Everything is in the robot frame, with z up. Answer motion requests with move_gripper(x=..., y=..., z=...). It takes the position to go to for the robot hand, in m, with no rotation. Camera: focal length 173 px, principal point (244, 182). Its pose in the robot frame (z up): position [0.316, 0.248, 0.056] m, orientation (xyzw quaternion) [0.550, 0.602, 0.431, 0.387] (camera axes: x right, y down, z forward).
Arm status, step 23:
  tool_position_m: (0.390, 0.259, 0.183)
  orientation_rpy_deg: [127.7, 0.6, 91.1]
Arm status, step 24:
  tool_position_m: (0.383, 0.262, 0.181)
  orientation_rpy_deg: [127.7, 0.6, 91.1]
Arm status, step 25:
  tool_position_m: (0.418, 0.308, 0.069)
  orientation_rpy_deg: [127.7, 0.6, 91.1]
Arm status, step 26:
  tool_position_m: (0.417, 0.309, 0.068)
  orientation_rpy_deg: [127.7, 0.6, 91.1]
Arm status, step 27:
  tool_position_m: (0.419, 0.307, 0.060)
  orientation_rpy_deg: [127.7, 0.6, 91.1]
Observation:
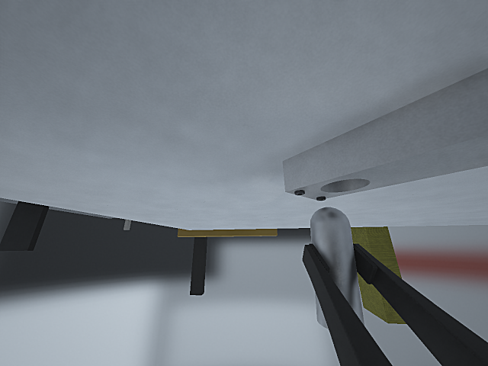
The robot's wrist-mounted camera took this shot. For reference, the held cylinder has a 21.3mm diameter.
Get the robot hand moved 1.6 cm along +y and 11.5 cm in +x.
move_gripper(x=0.534, y=0.323, z=0.060)
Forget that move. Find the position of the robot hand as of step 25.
(0.418, 0.308, 0.069)
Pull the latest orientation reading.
[127.7, 0.6, 91.1]
